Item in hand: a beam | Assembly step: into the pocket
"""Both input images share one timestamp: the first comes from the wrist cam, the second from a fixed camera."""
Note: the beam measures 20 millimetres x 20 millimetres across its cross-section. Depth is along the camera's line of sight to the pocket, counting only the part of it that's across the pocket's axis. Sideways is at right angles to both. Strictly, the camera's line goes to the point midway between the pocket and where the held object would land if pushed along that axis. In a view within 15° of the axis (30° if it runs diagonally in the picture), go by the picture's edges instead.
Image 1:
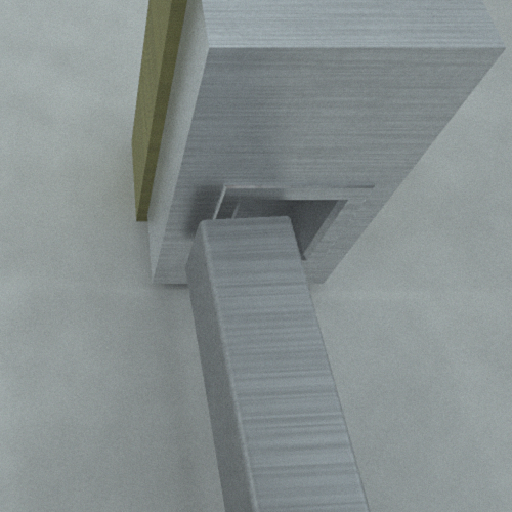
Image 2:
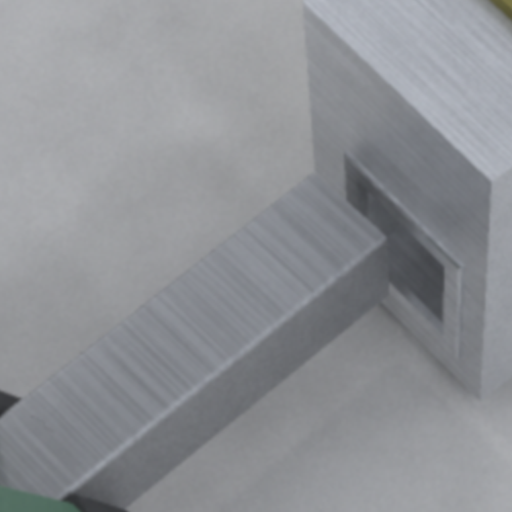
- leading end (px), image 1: (234, 245)
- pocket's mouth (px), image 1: (275, 232)
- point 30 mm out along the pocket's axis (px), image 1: (298, 349)
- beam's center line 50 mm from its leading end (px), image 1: (280, 459)
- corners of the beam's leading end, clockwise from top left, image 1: (200, 220), (292, 215), (264, 266), (184, 270)
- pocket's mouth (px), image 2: (400, 259)
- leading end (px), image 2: (350, 234)
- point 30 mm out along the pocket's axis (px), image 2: (270, 354)
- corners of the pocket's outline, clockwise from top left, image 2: (361, 188), (439, 265), (438, 328), (364, 253)
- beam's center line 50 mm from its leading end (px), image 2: (140, 401)
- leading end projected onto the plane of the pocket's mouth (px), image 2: (365, 224)
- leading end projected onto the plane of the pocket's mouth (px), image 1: (232, 233)
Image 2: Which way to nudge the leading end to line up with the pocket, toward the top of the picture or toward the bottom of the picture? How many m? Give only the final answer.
down, 0.0089 m
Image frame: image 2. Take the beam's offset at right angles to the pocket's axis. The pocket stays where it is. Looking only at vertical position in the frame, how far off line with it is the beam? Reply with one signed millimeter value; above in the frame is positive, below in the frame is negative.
+8.9 mm
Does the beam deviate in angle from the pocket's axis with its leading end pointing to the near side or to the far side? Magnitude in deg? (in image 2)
far side, 1°
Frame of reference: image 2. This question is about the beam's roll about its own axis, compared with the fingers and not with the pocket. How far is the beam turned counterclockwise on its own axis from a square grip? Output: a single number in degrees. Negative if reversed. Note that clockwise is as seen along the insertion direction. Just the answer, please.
0
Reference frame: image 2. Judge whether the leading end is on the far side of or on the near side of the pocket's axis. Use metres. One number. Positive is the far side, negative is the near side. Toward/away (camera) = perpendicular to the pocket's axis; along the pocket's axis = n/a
0.0047
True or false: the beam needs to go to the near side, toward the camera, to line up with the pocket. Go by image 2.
True
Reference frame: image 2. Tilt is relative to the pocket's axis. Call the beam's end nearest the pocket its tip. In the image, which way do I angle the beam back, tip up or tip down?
Tip down
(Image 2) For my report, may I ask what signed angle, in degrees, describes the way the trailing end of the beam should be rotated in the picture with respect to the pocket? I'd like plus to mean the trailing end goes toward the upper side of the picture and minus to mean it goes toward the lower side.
+3°
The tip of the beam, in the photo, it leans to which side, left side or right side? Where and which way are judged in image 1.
left
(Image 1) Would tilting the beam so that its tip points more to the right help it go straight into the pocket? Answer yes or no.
yes
